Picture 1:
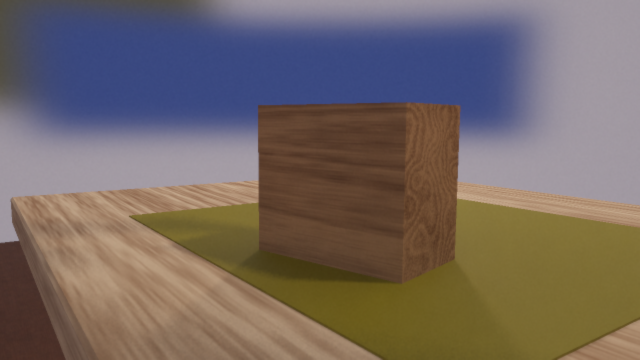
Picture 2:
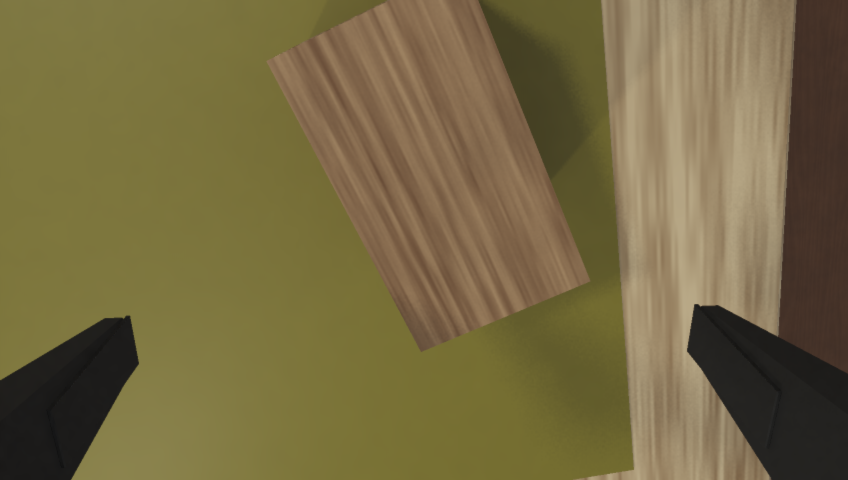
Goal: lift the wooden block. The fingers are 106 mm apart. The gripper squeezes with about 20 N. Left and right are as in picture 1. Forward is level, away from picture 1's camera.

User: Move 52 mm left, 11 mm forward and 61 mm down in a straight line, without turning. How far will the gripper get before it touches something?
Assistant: All the way
